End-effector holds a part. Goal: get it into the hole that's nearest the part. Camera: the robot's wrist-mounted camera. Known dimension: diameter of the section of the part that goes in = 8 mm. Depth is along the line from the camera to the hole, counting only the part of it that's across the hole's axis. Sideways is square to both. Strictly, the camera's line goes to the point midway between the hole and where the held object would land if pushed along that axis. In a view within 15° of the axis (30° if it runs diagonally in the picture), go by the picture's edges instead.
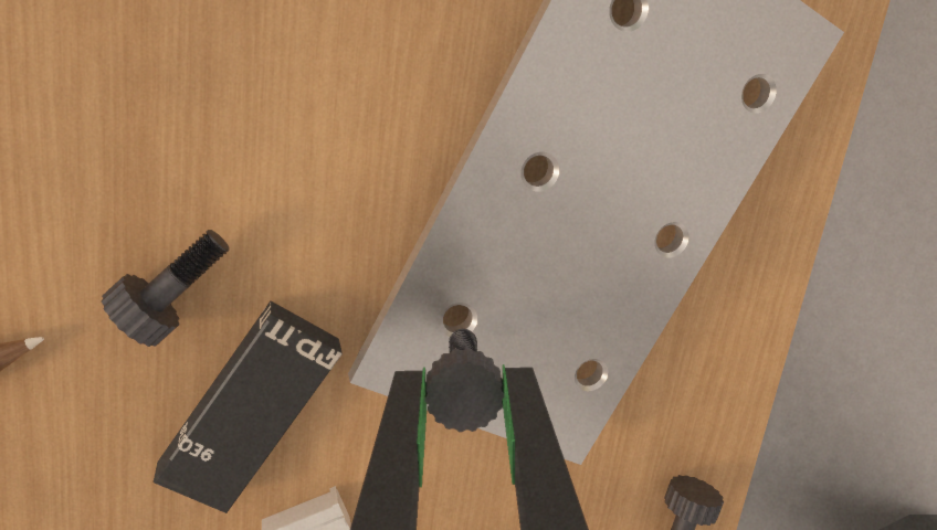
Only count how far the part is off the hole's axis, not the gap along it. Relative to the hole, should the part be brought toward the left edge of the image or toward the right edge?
It should be brought toward the right edge.
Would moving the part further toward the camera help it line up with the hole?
Yes
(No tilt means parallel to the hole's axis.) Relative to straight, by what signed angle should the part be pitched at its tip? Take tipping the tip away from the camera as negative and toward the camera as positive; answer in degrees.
+7°
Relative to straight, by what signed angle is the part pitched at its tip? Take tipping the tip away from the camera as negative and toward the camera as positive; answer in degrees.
-7°
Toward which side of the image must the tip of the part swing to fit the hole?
Left
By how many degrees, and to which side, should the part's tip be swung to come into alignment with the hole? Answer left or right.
11 degrees, left
